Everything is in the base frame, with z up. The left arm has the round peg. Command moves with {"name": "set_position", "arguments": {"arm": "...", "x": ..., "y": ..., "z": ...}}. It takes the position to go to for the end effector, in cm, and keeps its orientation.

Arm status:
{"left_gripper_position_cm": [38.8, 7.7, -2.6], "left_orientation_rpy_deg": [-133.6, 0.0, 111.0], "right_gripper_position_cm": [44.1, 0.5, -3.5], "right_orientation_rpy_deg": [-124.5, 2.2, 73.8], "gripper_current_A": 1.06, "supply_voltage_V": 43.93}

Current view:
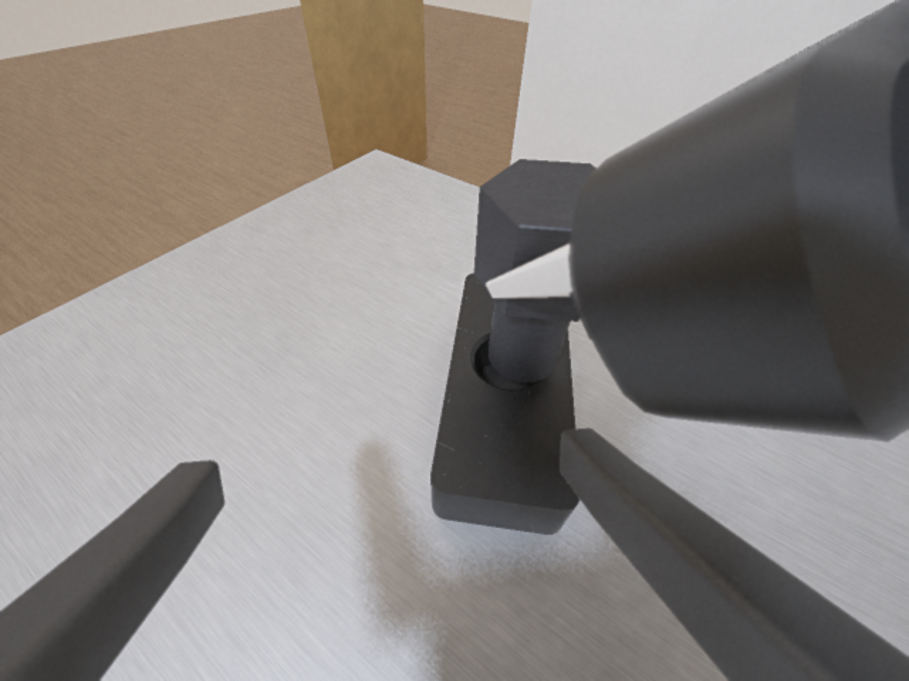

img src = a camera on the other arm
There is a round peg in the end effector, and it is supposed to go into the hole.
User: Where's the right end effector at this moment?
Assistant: [44.1, 0.5, -3.5]
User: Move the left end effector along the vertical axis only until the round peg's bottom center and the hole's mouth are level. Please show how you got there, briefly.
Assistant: Now at [38.8, 7.7, -2.6]
Move by [0.0, 0.0, -0.5]
x: 38.8 + 0.0 = 38.8
y: 7.7 + 0.0 = 7.7
z: -2.6 - 0.5 = -3.1
Answer: {"name": "set_position", "arguments": {"arm": "left", "x": 38.8, "y": 7.7, "z": -3.1}}
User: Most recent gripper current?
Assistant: 1.06 A
